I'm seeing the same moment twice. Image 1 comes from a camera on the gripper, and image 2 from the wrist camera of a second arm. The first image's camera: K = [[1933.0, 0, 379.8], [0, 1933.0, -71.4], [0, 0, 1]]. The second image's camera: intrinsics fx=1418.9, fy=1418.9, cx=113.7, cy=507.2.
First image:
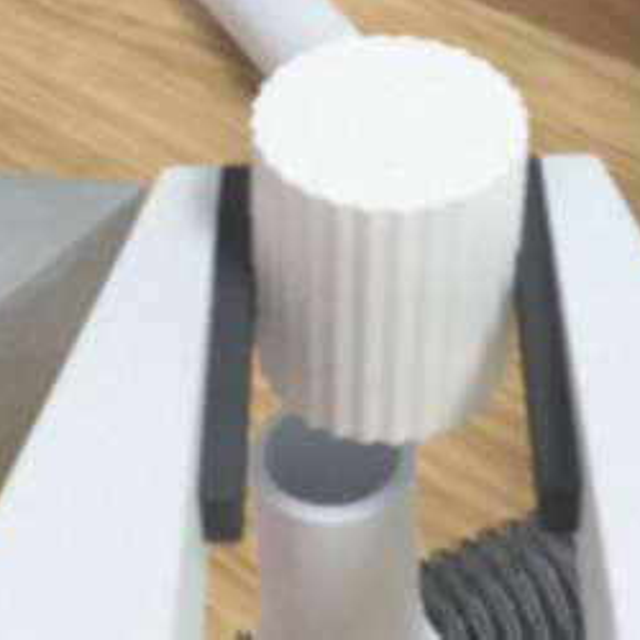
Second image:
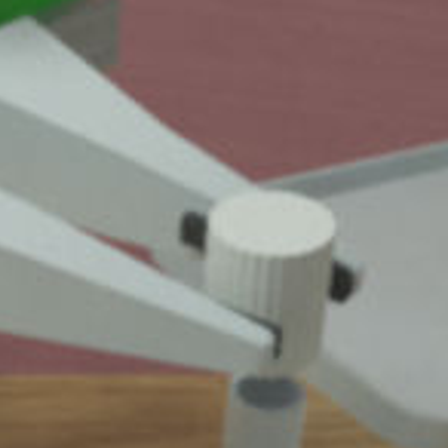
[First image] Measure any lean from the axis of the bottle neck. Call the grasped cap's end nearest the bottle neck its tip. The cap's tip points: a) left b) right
a
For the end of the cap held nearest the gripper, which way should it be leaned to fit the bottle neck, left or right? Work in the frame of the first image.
left
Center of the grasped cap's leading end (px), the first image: (382, 345)
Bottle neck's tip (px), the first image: (332, 452)
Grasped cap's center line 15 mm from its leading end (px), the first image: (387, 175)
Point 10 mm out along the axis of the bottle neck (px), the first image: (327, 350)
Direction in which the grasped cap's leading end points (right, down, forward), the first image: [-0.02, 0.84, 0.55]
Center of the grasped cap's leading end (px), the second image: (261, 343)
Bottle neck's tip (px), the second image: (267, 390)
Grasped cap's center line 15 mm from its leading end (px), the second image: (269, 252)
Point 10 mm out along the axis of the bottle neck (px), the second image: (274, 333)
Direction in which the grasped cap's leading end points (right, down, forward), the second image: [-0.01, 0.75, 0.66]
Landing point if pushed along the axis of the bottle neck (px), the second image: (254, 401)
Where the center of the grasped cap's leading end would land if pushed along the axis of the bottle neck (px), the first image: (385, 450)
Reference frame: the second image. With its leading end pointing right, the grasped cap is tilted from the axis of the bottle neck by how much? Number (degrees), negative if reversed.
1
